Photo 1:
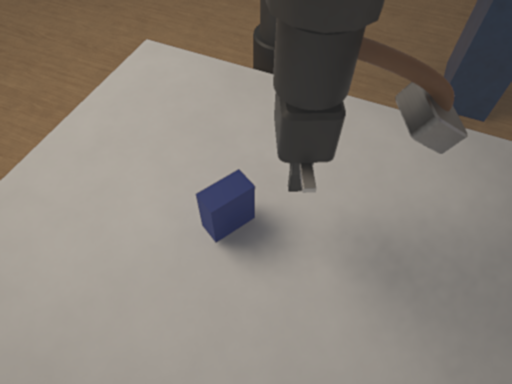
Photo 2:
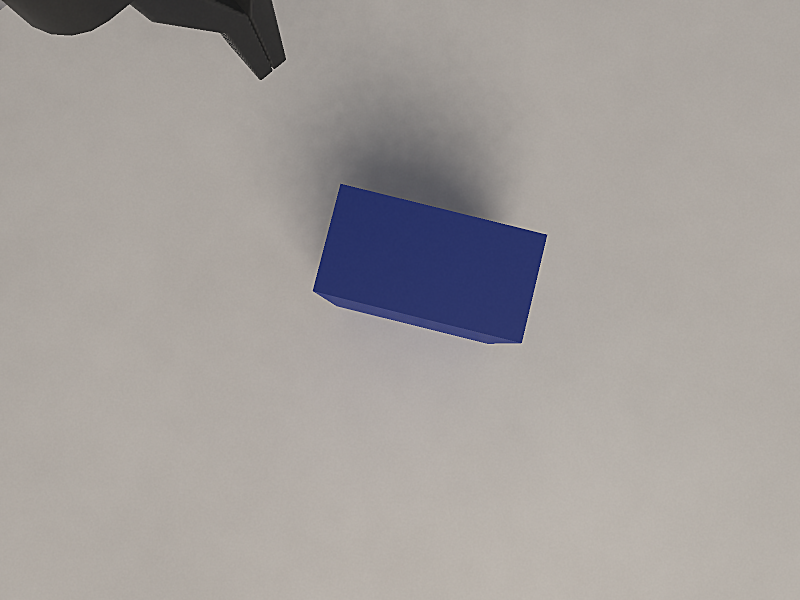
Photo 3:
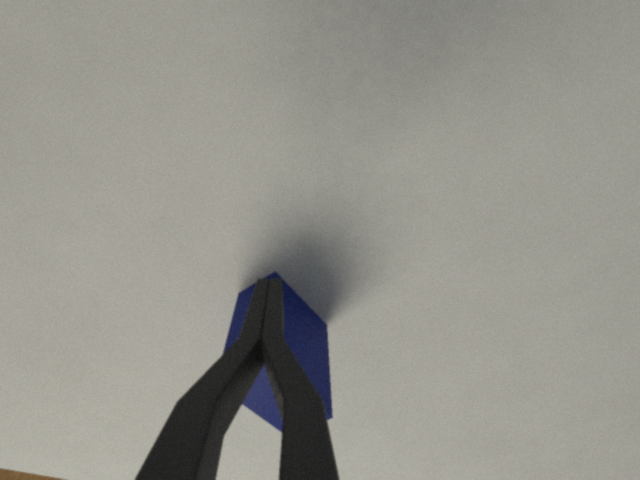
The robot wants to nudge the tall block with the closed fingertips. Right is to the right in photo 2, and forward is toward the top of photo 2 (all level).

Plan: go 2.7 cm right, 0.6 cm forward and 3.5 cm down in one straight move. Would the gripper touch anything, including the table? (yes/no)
no
